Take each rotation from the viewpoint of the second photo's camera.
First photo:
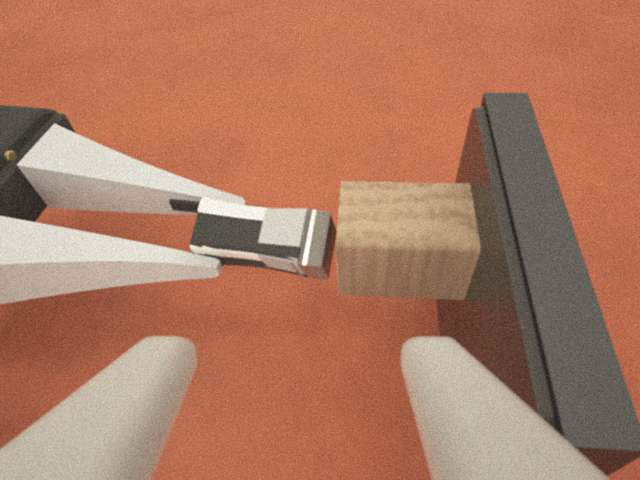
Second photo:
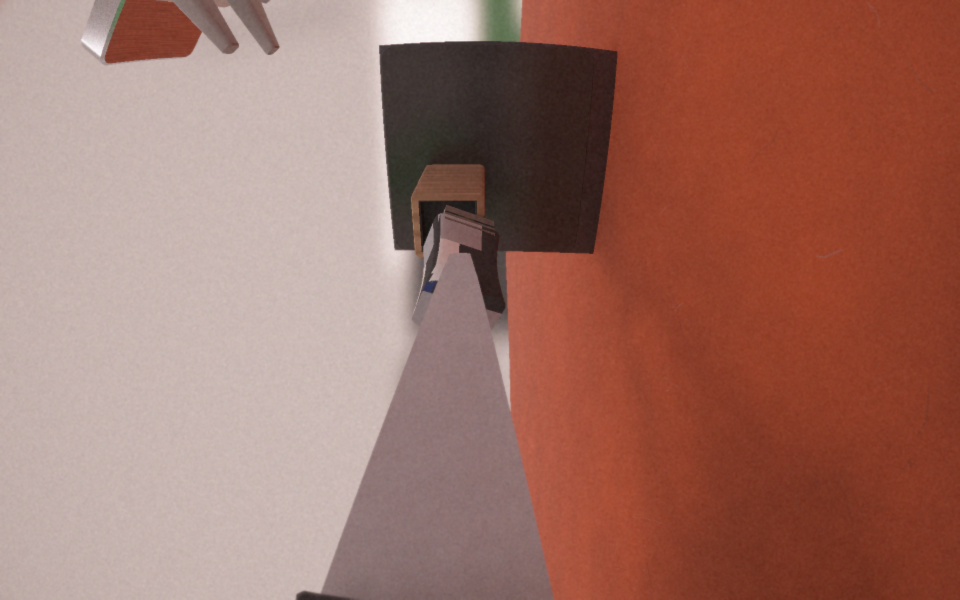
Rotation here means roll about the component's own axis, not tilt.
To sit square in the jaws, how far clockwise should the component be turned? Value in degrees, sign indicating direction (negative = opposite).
-22

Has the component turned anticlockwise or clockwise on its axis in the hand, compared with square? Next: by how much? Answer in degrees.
clockwise, 22 deg
